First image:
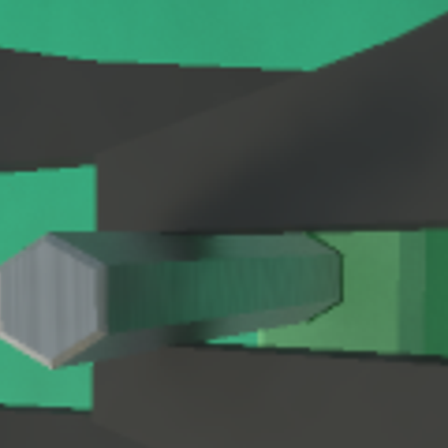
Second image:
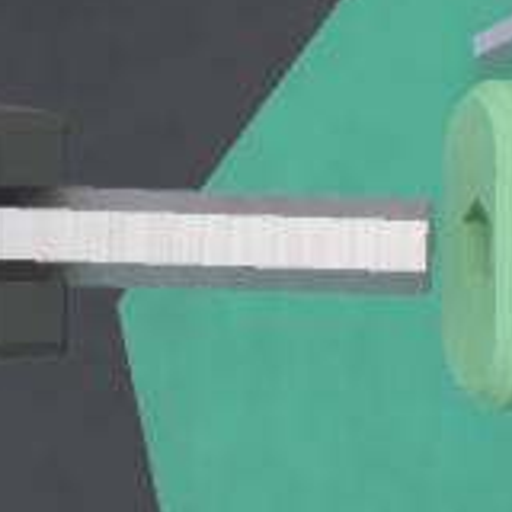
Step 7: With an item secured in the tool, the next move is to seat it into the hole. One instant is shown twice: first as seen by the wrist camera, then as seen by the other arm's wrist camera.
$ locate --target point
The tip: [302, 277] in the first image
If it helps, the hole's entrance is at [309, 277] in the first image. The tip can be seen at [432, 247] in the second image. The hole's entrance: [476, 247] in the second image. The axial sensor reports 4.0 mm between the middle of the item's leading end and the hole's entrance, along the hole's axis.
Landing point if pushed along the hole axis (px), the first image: [322, 278]
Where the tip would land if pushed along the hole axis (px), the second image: [471, 246]
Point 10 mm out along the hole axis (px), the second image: [377, 248]

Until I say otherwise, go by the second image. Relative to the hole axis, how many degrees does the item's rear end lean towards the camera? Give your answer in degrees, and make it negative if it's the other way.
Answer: -18

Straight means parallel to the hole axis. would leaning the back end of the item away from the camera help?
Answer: no

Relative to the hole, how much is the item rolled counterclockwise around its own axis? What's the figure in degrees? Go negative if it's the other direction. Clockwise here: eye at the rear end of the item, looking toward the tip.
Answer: 3

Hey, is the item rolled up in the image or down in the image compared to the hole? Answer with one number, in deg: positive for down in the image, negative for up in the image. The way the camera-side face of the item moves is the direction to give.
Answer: -3

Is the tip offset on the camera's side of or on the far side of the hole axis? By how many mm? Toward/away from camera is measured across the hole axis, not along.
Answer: Far side, 1.6 mm

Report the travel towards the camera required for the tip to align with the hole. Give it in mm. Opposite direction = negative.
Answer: 1.6
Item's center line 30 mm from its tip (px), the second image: [123, 238]
